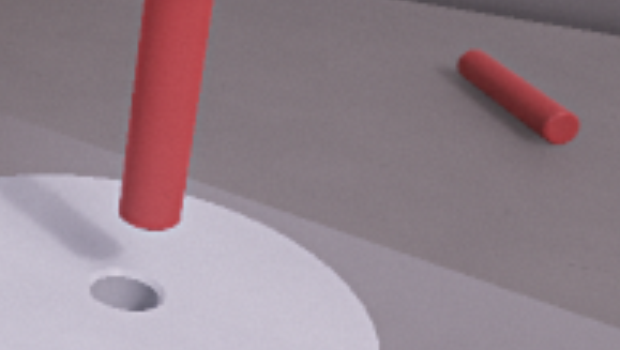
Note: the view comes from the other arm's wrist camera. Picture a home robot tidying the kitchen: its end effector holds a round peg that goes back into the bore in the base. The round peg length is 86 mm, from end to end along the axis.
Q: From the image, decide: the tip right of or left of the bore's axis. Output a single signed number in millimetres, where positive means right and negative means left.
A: 2.9
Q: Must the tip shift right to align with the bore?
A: No
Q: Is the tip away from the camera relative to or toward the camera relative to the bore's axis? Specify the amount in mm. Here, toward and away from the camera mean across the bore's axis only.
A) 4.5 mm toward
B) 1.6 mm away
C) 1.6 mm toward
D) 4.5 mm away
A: D
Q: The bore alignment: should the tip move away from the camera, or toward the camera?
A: Toward
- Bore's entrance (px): (125, 289)
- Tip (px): (148, 218)
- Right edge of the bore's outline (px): (159, 295)
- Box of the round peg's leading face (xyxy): [121, 206, 175, 231]
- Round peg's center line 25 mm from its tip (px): (161, 124)
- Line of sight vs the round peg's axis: 64°
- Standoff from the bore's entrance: 18.2 mm
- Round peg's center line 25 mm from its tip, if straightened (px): (164, 124)
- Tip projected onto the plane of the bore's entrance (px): (138, 282)
